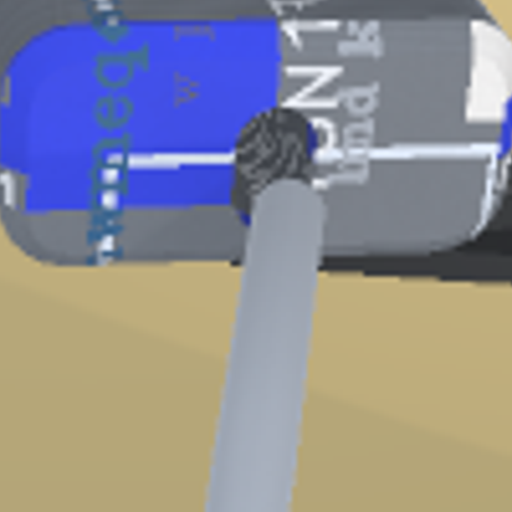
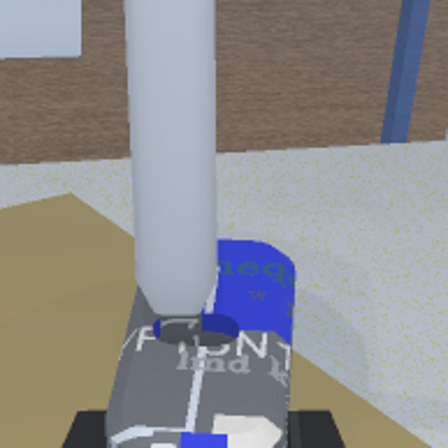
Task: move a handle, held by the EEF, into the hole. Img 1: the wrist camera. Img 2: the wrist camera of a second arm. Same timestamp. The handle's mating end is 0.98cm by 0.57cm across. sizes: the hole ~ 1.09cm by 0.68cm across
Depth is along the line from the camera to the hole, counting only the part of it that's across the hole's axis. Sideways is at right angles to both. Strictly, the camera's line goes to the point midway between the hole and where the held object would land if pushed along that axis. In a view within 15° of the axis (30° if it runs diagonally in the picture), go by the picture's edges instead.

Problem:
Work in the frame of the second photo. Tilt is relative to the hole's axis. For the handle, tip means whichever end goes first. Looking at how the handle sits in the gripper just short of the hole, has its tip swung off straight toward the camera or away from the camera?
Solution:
Its tip has swung 17° toward the camera.

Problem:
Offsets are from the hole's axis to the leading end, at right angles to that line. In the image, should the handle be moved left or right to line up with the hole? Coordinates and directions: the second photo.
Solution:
Right

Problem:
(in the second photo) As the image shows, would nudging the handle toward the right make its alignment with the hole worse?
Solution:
No
